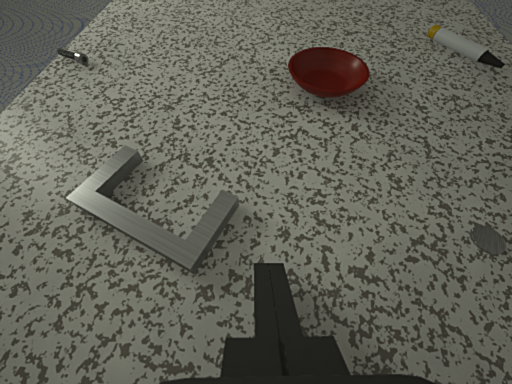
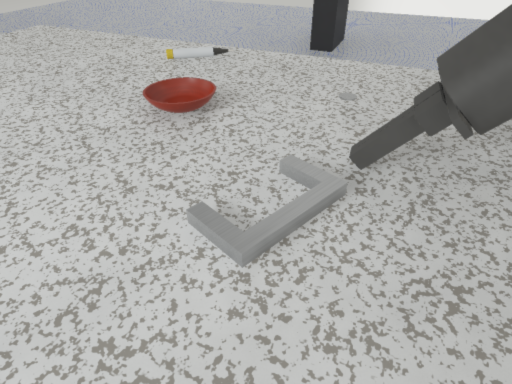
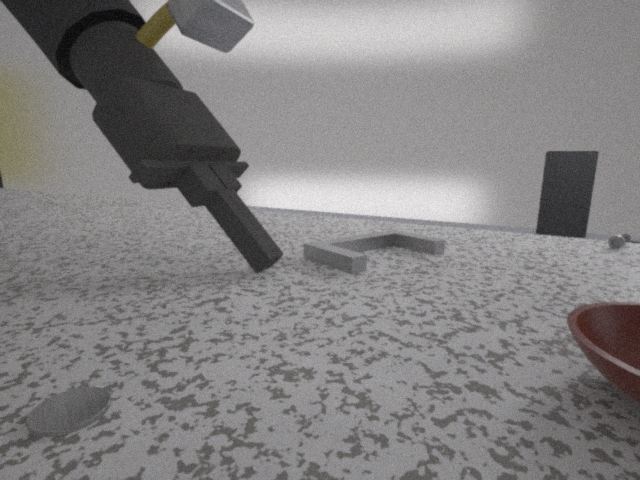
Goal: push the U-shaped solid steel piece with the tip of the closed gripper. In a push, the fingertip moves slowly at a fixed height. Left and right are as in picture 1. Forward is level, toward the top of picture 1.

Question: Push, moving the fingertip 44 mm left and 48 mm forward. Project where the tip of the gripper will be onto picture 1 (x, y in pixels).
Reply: (208, 208)

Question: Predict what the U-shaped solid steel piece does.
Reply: It slides, and turns counterclockwise by about 15° (seen from above).
